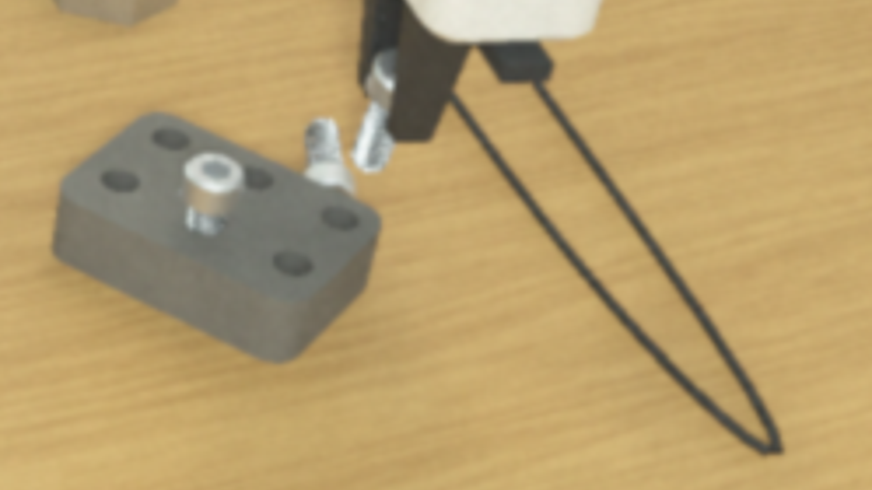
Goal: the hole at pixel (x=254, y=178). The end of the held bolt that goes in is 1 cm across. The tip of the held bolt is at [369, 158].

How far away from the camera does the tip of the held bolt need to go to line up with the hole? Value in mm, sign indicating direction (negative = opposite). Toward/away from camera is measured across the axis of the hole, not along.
-4
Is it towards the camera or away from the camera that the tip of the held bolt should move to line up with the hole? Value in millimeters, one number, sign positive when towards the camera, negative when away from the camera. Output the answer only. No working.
4
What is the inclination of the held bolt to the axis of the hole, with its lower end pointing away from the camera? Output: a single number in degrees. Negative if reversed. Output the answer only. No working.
12
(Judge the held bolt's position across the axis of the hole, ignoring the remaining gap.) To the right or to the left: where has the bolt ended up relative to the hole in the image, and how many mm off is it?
To the right, 29 mm
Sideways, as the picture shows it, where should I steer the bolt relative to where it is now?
Further left
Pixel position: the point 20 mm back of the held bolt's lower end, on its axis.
[389, 107]
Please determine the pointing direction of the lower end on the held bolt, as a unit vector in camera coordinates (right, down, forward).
[-0.22, 0.57, 0.79]
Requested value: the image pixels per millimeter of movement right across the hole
3.8
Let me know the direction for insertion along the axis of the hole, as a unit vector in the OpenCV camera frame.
[-0.17, 0.74, 0.65]
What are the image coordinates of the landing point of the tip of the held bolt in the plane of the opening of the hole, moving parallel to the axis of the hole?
[361, 192]
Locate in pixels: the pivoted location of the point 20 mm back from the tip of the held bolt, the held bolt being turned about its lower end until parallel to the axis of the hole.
[384, 95]
